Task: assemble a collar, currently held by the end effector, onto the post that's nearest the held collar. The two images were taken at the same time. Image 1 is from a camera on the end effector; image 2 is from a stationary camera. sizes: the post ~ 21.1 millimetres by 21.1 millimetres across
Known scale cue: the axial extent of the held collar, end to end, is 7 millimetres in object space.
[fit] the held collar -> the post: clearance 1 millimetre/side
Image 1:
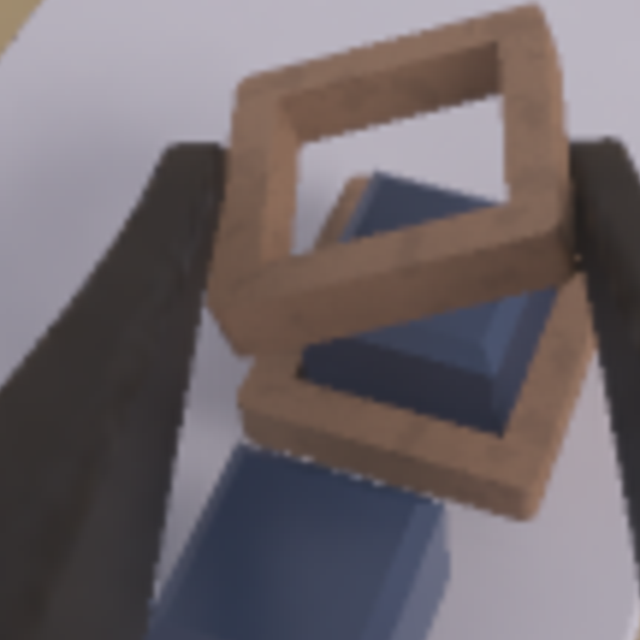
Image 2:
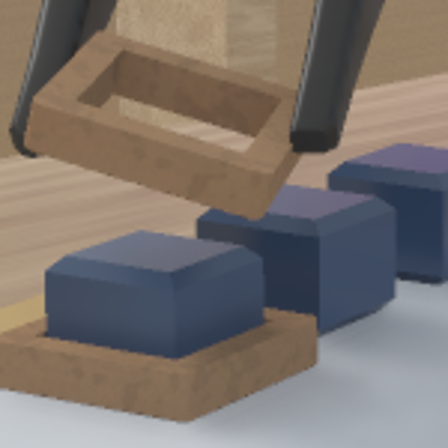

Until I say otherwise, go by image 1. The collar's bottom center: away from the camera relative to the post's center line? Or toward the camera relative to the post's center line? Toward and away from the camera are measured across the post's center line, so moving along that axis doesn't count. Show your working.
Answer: Image 1: bottom at [407, 197], post at [430, 255]
Image 2: bottom at [171, 145], post at [154, 250]
Let g be the gap along the axis, d the offset away from image 1's camera, and s the offset to the right in image 1
s ≈ -1.9 mm
In image 1 it looks 5.7 mm out along the axis: 0.61 g + 0.79 d + 0.01 s = 5.7
In image 2 it looks 14.2 mm out along the axis: 0.97 g - 0.24 d + 0.05 s = 14.2
Solving: g = 13.9 mm, d = -3.5 mm
Final answer: Toward

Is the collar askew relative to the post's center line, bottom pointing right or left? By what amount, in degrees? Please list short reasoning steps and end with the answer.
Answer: Bottom at [407, 197]
10 mm back along its center line: [373, 122]
If it were straight, that would be at [401, 128]
The difference has a component of 28.1 px left
At about 10.8 px/mm, that's 28.1 / 10.8 = 2.6 mm
Its upper end leans asin(2.6 / 10) = 15° that way, so its bottom points right
Final answer: Right, 15°

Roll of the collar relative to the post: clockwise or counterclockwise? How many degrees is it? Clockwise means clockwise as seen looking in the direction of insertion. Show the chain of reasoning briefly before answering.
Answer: Across its bottom, its midline runs from [247, 236] to [570, 157]
Matched to the post, that would run from [263, 191] to [562, 203]
So it's rolled about 22° counterclockwise
Final answer: Counterclockwise, 22°

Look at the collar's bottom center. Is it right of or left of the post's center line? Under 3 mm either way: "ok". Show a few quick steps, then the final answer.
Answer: Bottom at [407, 197], post at [430, 255]
Gap along the axis ≈ 13.8 mm
Pushed straight on, it lands at [414, 284]
Its miss has a component of 18.6 px left
Scale that way ≈ 9.8 px/mm
Offset = 18.6 / 9.8 = 1.9 mm
Final answer: ok

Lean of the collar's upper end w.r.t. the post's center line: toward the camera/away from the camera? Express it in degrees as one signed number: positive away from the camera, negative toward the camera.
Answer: 8

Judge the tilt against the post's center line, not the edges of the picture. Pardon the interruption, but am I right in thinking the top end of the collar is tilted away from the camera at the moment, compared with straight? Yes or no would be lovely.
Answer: Yes
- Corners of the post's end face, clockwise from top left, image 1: [383, 174], [535, 213], [482, 343], [321, 299]
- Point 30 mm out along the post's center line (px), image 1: [416, 52]
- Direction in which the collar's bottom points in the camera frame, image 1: [0.28, 0.78, 0.56]
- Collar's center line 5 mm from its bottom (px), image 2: [179, 112]
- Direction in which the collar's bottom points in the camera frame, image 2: [-0.27, 0.87, 0.41]
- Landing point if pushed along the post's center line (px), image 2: [173, 244]

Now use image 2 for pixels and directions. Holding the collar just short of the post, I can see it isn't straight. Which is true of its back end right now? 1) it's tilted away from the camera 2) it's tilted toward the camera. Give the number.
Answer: 2

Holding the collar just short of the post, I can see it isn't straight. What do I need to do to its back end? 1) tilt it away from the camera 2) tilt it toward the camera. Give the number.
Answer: 1
